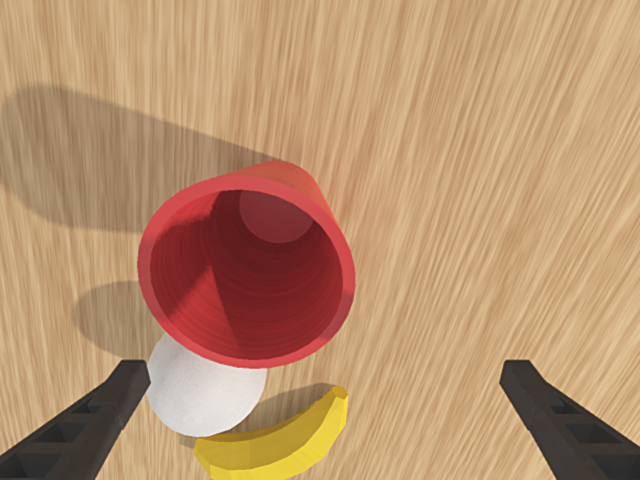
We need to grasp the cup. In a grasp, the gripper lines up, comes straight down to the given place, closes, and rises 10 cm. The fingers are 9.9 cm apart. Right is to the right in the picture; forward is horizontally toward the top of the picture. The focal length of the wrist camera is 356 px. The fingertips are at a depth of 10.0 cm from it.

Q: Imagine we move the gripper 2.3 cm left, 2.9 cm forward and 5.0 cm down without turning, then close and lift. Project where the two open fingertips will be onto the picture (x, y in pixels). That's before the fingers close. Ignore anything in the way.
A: (133, 216) and (392, 215)

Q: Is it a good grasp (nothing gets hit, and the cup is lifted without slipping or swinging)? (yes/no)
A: yes

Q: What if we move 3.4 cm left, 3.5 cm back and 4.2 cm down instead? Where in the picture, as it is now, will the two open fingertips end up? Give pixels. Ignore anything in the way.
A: (129, 364) and (360, 364)

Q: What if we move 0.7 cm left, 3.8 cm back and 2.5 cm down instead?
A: (177, 403) and (433, 403)

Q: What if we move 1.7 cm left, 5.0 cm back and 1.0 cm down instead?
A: (140, 460) and (414, 461)

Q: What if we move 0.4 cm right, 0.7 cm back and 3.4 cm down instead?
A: (205, 320) and (466, 319)
